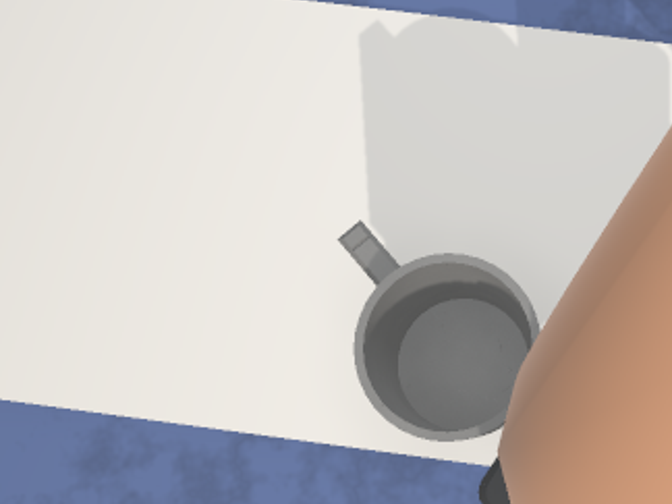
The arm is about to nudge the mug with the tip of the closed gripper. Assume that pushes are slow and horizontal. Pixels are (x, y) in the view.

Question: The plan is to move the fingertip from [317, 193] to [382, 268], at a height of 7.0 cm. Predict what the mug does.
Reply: It slides along with almost no turn.
